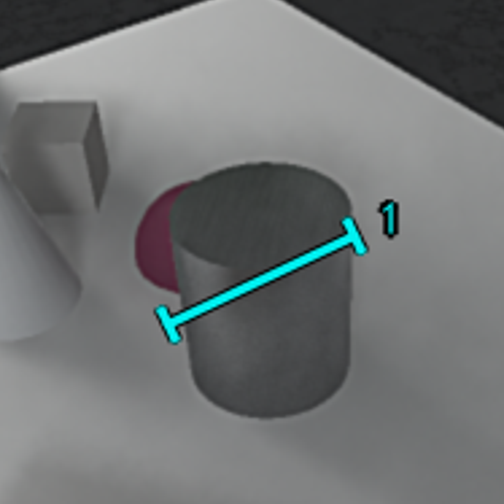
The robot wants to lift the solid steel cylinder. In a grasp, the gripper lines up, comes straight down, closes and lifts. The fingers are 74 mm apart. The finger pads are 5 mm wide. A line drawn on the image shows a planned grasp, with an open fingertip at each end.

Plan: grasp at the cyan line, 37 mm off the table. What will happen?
It's held firmly, and lifts cleanly.
